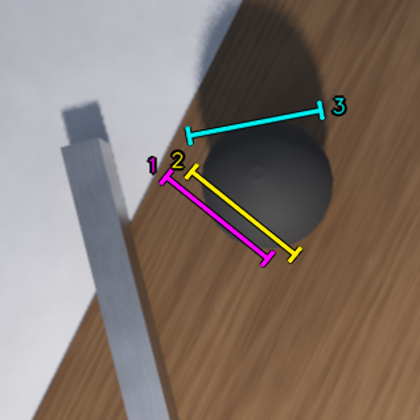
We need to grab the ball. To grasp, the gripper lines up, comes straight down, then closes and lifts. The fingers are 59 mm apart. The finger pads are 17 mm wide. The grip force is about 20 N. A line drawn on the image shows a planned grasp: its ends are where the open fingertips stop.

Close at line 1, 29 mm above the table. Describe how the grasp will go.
A finger hits the ball on the way in.
